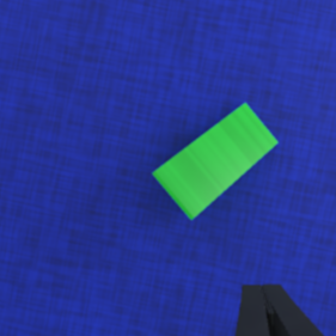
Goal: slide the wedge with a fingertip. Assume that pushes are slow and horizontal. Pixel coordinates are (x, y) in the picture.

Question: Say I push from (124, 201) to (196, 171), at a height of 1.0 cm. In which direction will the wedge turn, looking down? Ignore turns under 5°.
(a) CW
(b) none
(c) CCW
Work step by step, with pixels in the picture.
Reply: In the picture, it goes mostly right.
The center of mass is at (207, 167).
The push's line passes through the center of mass.
Pushing right, through the center of mass, slides it with almost no turn.
Answer: b
